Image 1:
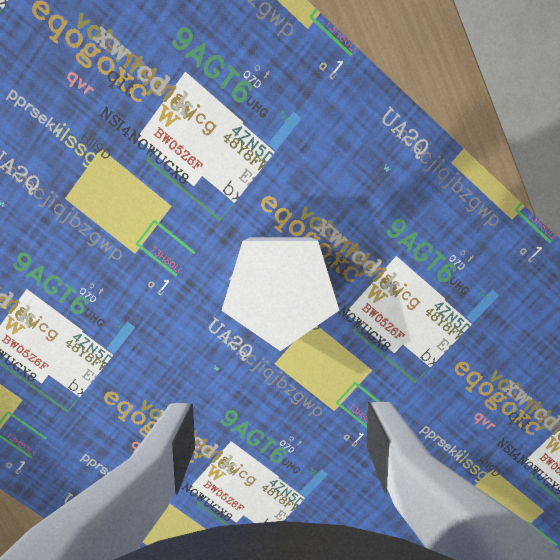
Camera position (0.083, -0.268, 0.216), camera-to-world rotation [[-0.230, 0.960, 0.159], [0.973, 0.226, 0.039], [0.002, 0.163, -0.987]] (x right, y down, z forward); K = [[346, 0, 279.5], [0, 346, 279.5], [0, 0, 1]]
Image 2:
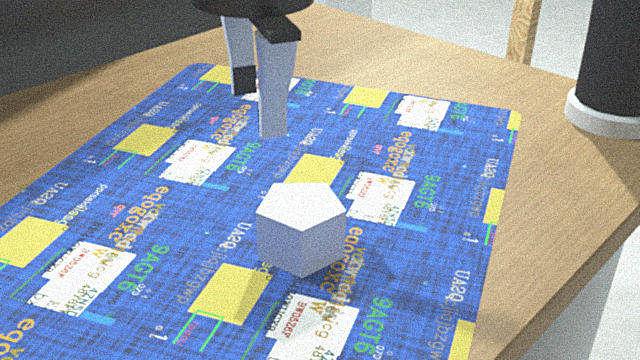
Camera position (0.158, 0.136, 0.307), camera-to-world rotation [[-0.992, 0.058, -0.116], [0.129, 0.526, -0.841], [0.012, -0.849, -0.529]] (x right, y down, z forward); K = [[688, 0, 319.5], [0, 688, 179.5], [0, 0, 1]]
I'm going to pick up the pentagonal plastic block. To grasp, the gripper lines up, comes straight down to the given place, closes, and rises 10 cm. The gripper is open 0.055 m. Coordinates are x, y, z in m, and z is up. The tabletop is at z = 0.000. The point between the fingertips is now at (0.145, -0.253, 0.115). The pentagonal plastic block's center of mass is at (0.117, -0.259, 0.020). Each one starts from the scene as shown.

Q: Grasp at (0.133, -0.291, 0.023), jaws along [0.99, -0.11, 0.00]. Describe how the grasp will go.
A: A finger hits the pentagonal plastic block on the way in.

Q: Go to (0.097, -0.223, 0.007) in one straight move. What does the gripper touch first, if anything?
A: The pentagonal plastic block

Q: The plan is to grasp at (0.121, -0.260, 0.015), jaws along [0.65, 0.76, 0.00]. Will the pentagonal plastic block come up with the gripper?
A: No

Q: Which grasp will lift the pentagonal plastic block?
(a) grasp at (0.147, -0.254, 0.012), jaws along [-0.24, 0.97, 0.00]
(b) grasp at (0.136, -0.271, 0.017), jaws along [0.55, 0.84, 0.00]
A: (b)

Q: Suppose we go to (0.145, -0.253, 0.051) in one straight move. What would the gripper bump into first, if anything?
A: Nothing

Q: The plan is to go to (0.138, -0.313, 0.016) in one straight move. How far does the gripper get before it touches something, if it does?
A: About 0.088 m

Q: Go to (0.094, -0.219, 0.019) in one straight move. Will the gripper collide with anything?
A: Yes

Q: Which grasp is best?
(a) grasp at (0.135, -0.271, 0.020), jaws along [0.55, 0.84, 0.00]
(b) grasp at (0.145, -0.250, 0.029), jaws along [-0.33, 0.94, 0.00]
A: (a)

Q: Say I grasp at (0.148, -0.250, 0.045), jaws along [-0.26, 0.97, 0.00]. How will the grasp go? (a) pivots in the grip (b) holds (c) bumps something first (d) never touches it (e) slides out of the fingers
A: d

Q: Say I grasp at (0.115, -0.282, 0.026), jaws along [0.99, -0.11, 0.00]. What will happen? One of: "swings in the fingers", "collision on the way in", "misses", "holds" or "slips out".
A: holds
